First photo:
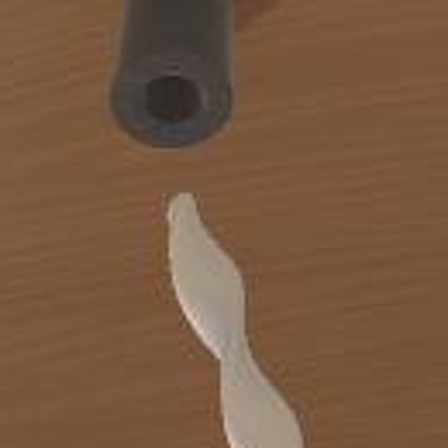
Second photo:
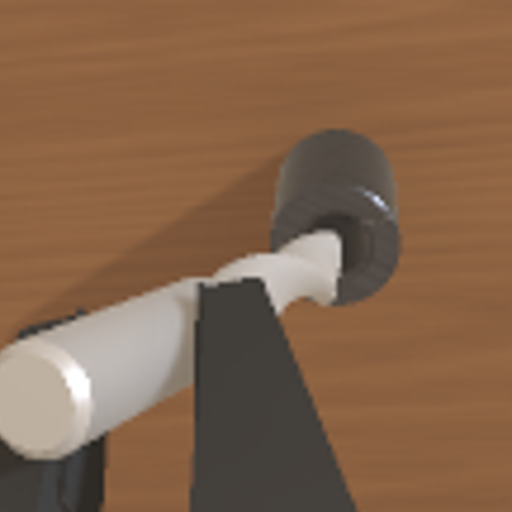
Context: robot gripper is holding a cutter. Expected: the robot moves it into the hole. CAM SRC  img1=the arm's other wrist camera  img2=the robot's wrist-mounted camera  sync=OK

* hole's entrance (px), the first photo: [171, 103]
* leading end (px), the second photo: [324, 266]
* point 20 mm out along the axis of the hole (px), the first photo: [167, 173]
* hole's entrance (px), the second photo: [334, 246]
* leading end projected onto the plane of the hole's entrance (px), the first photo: [184, 128]

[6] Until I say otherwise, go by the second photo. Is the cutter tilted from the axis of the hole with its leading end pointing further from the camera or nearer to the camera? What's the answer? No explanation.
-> further

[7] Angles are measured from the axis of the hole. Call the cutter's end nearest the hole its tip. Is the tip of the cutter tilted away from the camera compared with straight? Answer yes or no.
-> yes

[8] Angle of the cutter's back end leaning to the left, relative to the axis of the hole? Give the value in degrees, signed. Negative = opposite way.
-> 15

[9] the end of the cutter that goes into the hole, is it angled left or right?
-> right
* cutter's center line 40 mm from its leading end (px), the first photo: [257, 415]

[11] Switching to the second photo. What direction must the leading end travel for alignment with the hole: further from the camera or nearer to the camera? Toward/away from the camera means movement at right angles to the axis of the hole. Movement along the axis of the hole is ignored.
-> further

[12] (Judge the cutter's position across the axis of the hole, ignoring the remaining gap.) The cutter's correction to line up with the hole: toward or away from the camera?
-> Away
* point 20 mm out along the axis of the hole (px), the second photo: [333, 295]
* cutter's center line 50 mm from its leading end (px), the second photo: [208, 320]
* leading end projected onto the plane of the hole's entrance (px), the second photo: [327, 212]
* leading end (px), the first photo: [181, 211]

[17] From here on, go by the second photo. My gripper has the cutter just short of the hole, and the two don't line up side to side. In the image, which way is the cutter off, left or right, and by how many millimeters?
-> Left, 2 mm
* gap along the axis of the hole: 23 mm
